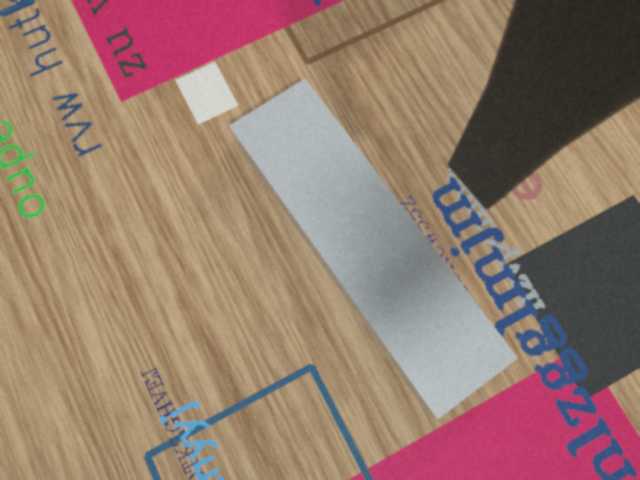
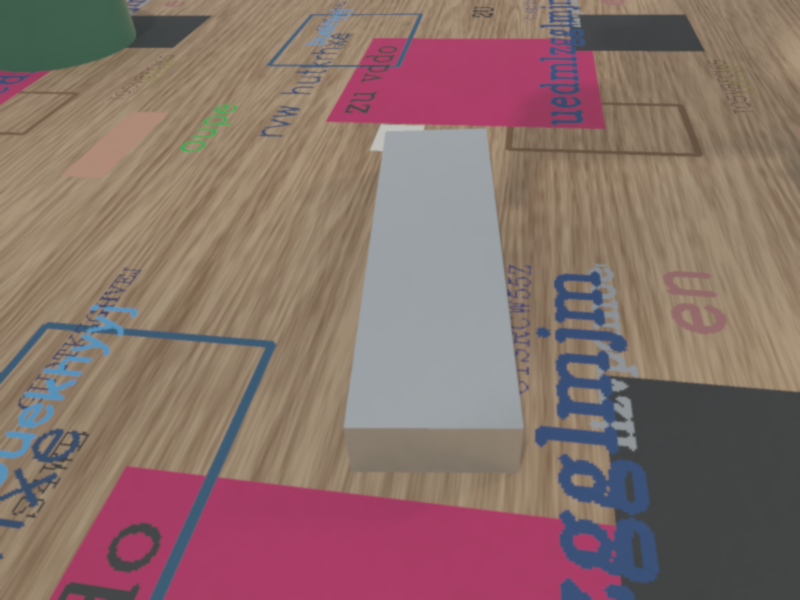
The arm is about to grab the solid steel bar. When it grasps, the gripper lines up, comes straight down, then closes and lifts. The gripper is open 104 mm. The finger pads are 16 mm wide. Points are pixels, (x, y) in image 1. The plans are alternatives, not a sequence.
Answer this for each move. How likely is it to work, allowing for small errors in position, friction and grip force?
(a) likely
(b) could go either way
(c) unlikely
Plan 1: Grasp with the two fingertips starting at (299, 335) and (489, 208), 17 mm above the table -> b
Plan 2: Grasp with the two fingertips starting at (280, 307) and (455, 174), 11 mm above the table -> a
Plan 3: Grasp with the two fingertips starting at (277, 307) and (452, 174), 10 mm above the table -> a
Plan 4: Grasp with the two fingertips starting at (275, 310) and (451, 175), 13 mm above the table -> a
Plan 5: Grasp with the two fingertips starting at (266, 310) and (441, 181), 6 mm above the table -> a
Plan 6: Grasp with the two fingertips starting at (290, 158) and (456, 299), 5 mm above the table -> c
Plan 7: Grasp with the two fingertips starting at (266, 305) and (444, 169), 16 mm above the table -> a
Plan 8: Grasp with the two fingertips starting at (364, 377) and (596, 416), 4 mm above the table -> c
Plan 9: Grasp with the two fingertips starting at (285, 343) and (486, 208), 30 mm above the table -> c
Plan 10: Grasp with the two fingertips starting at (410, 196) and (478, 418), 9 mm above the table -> c
